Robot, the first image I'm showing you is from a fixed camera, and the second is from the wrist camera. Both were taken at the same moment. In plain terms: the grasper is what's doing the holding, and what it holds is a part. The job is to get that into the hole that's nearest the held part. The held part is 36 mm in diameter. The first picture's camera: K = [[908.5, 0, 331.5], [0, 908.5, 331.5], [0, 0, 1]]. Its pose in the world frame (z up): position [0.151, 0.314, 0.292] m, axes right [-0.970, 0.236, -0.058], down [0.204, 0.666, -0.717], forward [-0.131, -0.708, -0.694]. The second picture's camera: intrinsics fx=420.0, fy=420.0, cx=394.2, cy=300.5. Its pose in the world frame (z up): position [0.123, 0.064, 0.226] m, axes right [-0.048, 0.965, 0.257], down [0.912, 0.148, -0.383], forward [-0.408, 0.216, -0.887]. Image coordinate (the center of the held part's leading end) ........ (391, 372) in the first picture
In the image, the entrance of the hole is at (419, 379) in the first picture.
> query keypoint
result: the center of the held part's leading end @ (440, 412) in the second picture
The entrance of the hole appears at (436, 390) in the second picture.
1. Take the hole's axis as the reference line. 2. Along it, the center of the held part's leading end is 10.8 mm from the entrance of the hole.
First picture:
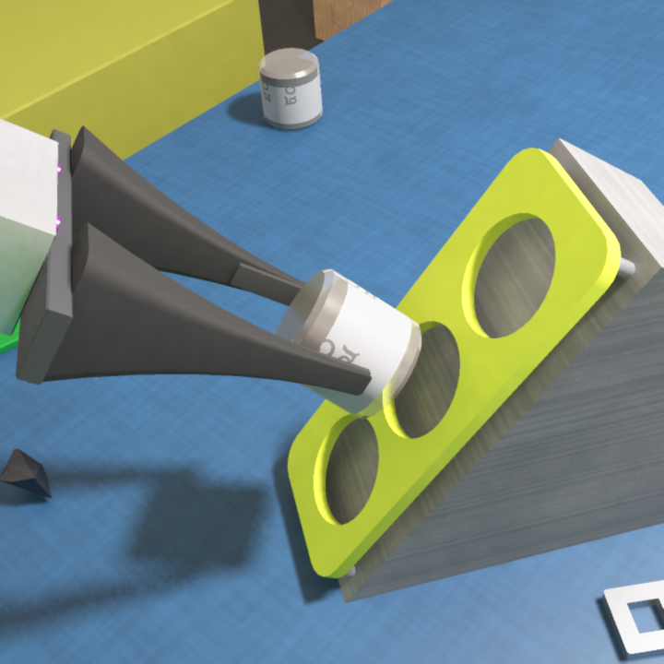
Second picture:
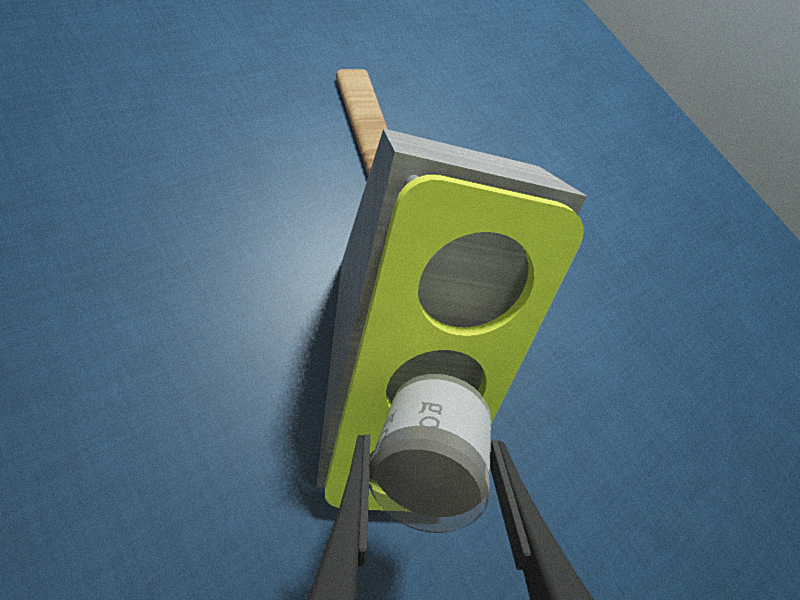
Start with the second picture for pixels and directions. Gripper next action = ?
Tilt the part's back end 16° right and 13° away from the camera, pivoting on its leading end. Then guide it straight in.
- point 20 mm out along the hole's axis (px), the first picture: (370, 365)
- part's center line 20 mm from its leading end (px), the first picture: (340, 341)
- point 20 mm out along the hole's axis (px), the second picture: (447, 430)
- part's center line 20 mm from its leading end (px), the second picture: (433, 451)
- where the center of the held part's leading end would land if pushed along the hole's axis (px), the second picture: (435, 392)
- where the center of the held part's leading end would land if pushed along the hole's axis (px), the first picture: (417, 380)
